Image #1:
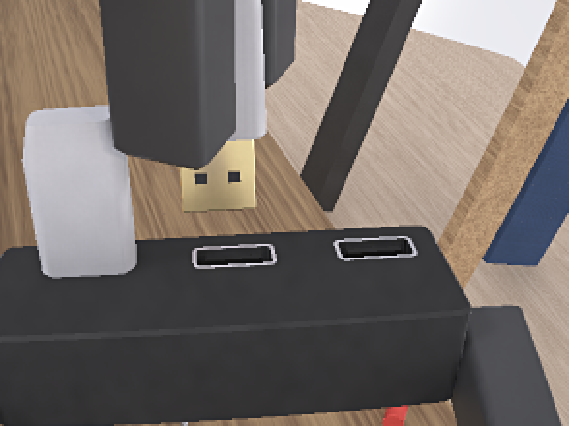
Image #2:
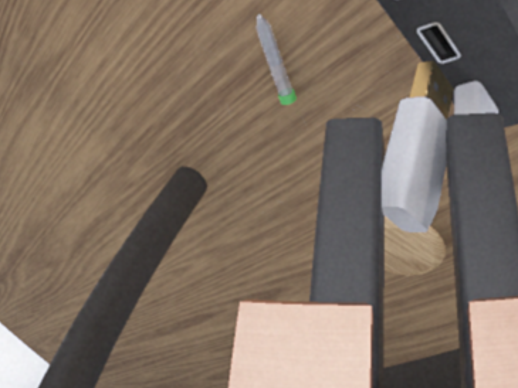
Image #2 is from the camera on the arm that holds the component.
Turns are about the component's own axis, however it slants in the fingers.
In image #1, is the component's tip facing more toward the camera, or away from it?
away

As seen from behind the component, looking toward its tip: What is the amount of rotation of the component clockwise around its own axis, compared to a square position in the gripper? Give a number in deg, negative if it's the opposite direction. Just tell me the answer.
-27

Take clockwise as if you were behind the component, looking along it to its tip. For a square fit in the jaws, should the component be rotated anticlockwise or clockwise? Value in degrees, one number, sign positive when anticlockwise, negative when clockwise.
-27
